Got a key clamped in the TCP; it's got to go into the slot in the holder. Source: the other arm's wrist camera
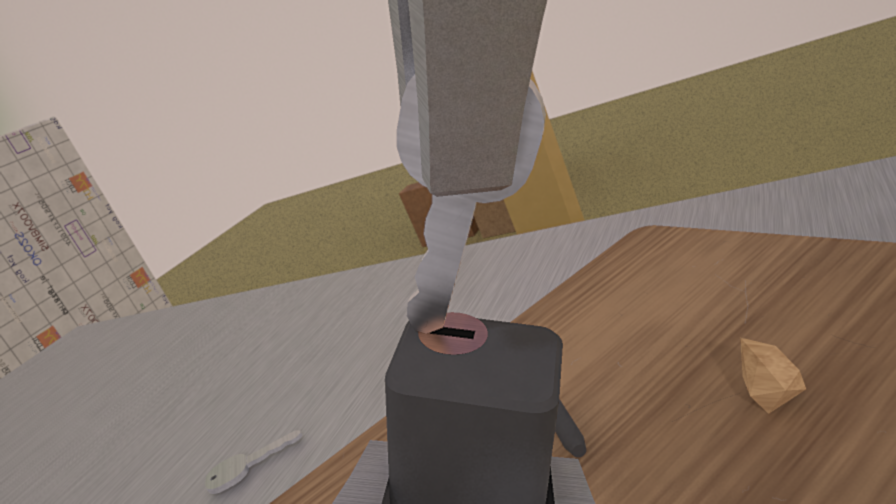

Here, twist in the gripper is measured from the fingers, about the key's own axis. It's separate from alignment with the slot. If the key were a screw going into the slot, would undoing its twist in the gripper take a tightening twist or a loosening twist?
It would take a loosening twist of 25.8 degrees.

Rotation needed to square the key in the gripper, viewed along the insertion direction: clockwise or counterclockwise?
Counterclockwise

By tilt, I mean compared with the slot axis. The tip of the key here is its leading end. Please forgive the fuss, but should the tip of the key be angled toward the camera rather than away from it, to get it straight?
Yes

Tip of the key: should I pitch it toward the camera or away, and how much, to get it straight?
Toward, 3.5°

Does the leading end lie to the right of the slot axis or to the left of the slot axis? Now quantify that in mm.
Left, 6.7 mm

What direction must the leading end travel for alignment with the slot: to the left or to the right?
Right

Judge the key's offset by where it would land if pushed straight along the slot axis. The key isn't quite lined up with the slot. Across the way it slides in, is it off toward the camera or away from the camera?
away

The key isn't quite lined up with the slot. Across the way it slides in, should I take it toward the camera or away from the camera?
toward

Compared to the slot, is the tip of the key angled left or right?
Left.

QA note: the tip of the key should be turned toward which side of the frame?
Right

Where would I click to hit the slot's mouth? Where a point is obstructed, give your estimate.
(452, 332)

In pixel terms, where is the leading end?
(421, 328)

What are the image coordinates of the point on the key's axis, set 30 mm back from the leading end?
(450, 208)

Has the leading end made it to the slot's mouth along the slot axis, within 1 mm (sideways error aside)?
Yes

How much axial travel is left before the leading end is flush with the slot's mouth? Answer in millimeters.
0.4 mm

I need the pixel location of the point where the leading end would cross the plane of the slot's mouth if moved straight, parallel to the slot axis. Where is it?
(421, 329)
